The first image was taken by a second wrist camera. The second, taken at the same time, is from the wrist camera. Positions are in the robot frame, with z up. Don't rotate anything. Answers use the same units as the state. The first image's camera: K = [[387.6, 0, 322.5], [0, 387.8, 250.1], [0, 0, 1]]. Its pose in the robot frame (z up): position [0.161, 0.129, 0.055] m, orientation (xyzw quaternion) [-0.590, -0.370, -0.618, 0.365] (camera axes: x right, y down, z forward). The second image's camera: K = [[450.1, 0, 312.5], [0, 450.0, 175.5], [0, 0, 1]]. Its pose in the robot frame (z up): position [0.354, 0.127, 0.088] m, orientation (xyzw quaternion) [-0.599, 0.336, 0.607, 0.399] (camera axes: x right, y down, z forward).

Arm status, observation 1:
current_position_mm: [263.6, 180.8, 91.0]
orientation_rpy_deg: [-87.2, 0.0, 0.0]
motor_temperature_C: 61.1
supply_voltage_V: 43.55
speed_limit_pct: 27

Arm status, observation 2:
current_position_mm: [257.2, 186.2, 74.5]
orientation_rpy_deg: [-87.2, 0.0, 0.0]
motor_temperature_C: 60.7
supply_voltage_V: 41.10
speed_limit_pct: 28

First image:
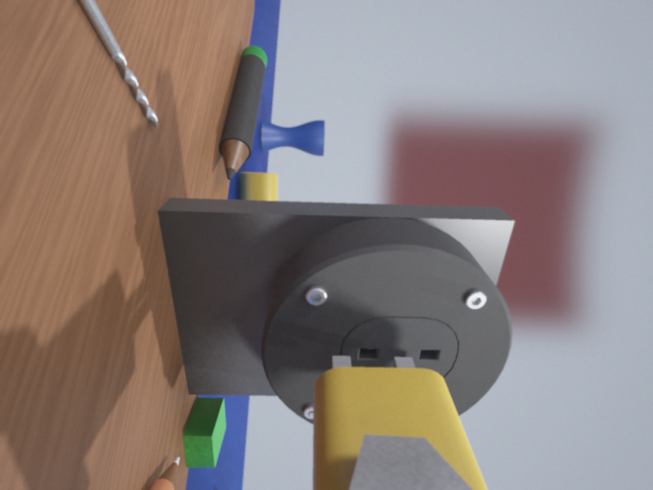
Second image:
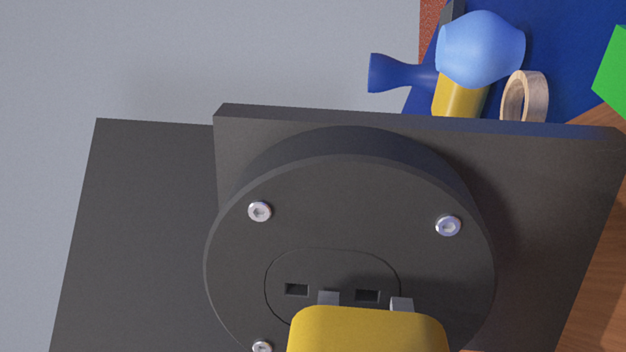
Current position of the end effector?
[257.2, 186.2, 74.5]
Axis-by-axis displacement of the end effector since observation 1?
[-6.4, 5.4, -16.5]
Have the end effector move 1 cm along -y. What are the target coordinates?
[257.2, 176.2, 74.5]
